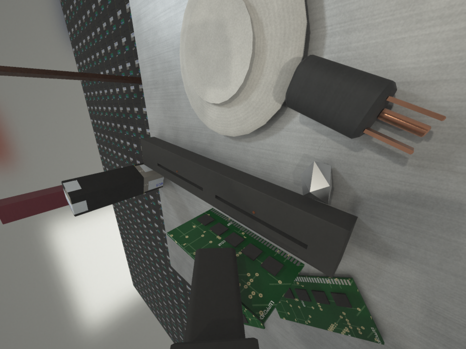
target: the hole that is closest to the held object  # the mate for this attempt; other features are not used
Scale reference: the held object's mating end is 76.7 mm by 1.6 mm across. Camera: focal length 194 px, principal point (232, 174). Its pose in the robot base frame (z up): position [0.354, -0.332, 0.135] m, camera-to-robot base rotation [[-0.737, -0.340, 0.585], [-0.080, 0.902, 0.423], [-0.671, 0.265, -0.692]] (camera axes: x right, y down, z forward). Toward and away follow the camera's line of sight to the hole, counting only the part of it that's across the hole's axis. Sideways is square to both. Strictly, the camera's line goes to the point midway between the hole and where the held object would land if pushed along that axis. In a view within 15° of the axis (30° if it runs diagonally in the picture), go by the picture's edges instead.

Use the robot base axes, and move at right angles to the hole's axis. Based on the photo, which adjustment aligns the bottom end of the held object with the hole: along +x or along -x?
+x
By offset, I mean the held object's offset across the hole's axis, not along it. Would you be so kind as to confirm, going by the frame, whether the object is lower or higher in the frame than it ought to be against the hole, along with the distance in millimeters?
Lower, 6.8 mm
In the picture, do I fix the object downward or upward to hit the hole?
Fix it upward in the picture.
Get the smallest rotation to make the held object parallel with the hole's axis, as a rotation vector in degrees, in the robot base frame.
[1, 0, 0]
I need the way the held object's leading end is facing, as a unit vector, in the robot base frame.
[0.00, -0.02, -1.00]
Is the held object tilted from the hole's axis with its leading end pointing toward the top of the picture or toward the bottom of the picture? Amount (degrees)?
up, 1°
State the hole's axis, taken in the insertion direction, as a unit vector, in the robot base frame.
[0.00, 0.00, -1.00]
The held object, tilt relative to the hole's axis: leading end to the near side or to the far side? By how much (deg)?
near side, 1°
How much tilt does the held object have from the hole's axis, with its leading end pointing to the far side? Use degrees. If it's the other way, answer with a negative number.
-1
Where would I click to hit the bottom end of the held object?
(250, 231)
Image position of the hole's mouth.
(253, 217)
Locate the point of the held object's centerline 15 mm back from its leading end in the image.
(236, 243)
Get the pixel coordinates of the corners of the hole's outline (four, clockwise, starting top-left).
(215, 194), (307, 245), (306, 249), (215, 198)
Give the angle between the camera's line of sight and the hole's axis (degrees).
47°
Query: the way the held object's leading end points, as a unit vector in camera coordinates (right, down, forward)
[0.67, -0.28, 0.68]
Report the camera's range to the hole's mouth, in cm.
14.0 cm
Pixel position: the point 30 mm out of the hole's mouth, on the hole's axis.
(223, 238)
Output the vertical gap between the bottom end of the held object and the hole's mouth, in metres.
0.0062 m
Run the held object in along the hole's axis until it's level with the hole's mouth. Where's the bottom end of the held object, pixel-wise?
(256, 227)
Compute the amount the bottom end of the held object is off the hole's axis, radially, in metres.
0.0078 m
